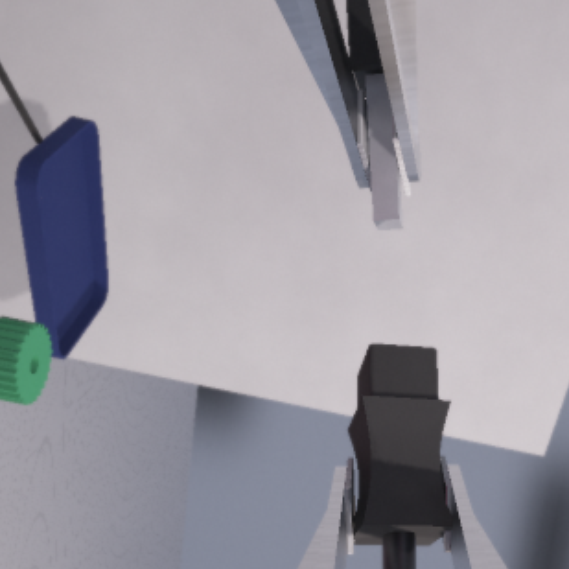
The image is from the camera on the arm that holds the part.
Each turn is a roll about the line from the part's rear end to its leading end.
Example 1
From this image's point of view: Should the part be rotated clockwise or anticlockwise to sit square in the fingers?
Anticlockwise

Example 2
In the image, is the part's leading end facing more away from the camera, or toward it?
Away

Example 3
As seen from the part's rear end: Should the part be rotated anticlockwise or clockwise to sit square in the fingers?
Anticlockwise

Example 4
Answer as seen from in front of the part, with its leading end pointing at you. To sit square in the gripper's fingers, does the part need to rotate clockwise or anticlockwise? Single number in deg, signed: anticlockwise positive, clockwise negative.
-11

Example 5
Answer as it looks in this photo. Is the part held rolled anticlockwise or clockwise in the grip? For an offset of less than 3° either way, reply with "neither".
Clockwise
